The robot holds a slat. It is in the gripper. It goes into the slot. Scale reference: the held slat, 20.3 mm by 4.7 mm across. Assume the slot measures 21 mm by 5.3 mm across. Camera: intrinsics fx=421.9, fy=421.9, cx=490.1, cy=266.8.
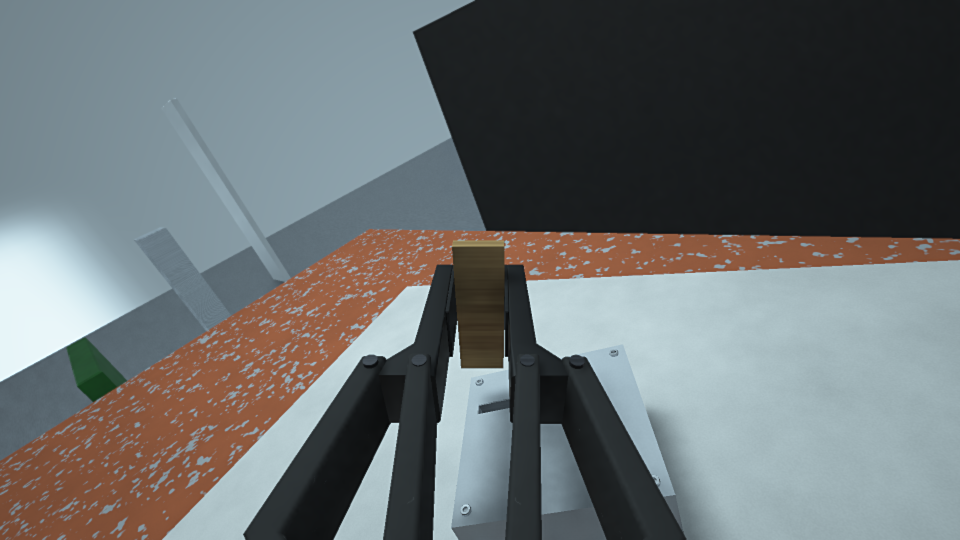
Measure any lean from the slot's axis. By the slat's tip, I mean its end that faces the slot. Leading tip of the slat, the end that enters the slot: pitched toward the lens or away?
Away

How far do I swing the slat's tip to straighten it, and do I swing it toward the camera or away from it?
12°, toward the camera

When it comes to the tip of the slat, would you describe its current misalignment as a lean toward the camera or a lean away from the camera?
Away

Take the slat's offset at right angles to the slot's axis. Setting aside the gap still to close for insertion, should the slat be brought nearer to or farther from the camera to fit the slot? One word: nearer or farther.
nearer

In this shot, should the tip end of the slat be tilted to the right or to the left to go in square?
It should be tilted to the right.

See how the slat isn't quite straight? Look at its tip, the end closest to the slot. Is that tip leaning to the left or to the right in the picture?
Left

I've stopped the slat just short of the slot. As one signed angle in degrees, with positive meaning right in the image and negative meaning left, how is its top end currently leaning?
15°
